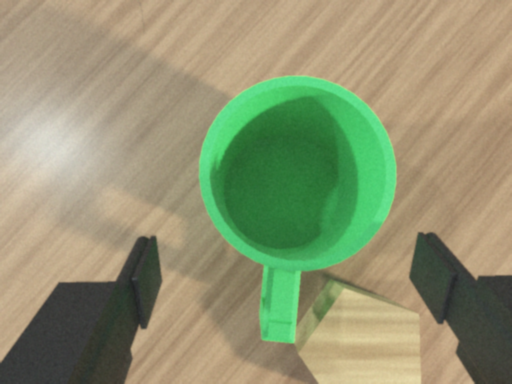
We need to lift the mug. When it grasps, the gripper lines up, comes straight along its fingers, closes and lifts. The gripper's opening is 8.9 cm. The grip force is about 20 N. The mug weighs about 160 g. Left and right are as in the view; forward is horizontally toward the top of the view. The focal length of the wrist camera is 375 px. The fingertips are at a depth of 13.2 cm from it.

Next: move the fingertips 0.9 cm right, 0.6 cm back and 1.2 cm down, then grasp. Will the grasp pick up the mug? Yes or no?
Yes

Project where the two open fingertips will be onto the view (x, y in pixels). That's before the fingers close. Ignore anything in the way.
(190, 271) and (422, 267)

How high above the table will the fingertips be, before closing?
6.0 cm

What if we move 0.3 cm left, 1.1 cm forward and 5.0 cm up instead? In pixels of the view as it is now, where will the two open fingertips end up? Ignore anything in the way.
(94, 225) and (493, 220)

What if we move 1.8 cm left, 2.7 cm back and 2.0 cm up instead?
(78, 361) and (385, 355)
